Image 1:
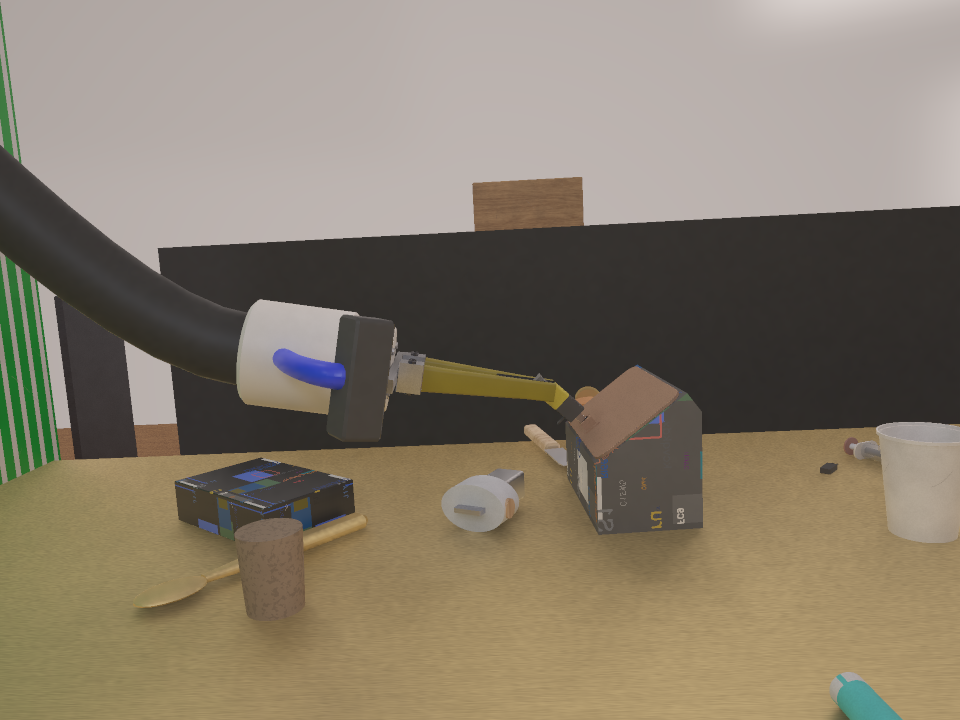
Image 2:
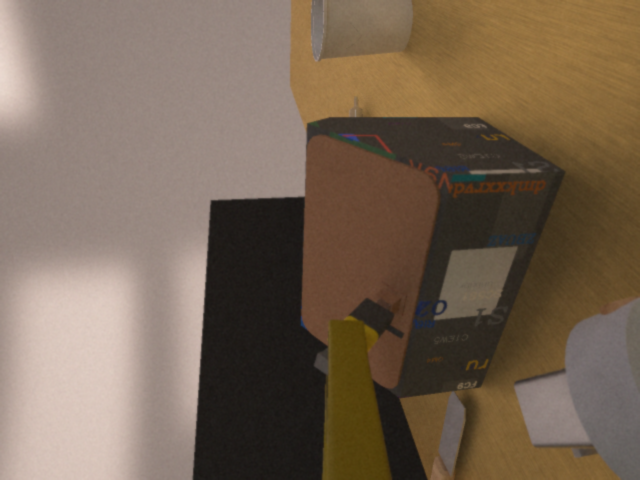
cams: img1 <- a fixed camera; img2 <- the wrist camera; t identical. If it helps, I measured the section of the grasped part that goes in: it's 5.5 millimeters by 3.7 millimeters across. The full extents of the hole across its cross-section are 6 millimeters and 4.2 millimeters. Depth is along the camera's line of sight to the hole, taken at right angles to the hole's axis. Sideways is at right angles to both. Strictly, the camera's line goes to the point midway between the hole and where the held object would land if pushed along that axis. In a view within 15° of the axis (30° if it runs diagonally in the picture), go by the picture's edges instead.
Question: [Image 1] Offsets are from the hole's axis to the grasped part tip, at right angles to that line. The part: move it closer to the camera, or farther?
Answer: Farther
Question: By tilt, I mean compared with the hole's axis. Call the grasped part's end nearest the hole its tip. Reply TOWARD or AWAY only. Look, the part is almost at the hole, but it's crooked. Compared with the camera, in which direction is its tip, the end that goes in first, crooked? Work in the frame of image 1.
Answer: AWAY
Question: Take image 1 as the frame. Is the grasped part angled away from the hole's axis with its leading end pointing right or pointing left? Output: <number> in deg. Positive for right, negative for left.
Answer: 9.9
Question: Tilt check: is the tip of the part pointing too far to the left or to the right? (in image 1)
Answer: right
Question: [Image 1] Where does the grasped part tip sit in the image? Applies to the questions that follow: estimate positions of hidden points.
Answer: x=582, y=419
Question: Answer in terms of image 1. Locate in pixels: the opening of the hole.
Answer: x=584, y=418
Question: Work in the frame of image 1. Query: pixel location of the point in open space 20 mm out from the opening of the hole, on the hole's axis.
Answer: x=567, y=397
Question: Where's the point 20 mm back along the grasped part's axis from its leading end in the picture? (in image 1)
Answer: x=562, y=402
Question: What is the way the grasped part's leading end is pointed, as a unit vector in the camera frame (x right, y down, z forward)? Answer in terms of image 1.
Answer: [0.75, 0.63, 0.21]
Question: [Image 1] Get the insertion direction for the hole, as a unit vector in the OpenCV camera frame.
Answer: [0.63, 0.76, 0.13]
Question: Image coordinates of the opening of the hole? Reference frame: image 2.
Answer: x=382, y=306
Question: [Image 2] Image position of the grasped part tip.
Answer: x=383, y=304
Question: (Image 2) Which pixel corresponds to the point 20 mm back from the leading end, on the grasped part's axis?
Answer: x=362, y=327
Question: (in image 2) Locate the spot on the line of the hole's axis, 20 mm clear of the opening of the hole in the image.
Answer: x=353, y=329
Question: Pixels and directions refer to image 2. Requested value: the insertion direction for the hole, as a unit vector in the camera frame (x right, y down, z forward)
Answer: [0.68, -0.36, 0.64]
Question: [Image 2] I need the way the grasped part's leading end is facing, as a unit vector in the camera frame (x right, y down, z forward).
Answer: [0.53, -0.35, 0.77]
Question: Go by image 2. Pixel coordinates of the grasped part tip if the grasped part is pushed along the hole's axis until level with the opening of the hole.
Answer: x=385, y=303
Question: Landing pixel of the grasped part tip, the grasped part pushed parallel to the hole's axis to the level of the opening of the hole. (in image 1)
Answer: x=583, y=420
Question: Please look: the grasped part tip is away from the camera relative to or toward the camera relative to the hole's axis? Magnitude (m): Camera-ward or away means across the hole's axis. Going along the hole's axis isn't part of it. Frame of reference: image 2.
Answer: Toward, 0.003 m
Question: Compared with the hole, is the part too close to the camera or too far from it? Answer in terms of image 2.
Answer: Too close
